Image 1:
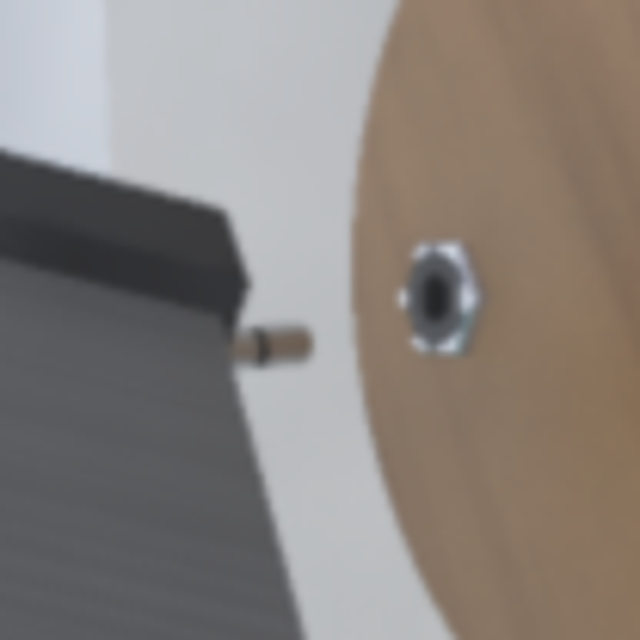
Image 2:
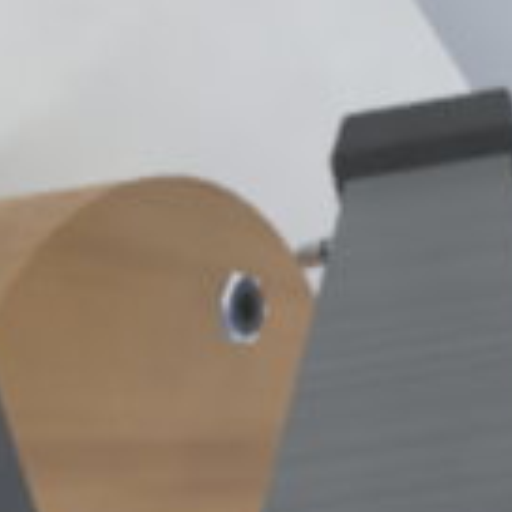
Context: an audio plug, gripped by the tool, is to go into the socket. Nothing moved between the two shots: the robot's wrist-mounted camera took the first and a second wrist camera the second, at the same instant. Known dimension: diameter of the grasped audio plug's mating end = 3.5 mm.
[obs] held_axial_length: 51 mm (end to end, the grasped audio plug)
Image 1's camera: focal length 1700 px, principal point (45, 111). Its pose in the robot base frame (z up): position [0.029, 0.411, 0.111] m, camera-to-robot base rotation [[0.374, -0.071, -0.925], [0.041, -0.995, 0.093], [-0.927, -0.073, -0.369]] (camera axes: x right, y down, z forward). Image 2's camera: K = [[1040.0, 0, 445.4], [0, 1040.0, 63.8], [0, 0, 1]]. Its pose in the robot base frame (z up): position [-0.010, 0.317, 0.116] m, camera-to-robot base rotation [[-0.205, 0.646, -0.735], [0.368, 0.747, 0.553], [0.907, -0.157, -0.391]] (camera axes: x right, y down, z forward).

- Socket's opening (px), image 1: (435, 298)
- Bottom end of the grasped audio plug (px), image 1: (306, 343)
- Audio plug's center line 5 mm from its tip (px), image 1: (250, 347)
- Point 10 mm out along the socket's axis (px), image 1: (327, 294)
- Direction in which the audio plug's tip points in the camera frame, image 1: [0.94, -0.03, 0.33]
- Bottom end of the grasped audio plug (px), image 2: (301, 257)
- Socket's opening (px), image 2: (246, 307)
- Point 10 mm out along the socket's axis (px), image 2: (309, 302)
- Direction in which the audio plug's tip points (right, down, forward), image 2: [-0.88, 0.26, 0.41]
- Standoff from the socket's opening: 9.2 mm
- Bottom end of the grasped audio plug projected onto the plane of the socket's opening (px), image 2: (243, 262)
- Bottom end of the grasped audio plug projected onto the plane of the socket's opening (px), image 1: (403, 345)

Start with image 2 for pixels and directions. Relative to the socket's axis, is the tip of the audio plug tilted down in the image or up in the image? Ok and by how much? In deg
Hard to tell from this view: somewhere between 10.0° up and 18.0° down. I'd look again from closer, or from another side.

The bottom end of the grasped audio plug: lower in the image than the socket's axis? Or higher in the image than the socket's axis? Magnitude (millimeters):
Higher, 5.9 mm

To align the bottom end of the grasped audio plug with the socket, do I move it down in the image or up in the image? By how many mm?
Down, 5.9 mm

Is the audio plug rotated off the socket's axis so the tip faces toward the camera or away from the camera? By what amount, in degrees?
Hard to tell from this view: somewhere between 5.0° toward and 27.0° away. A closer look or another angle would help.
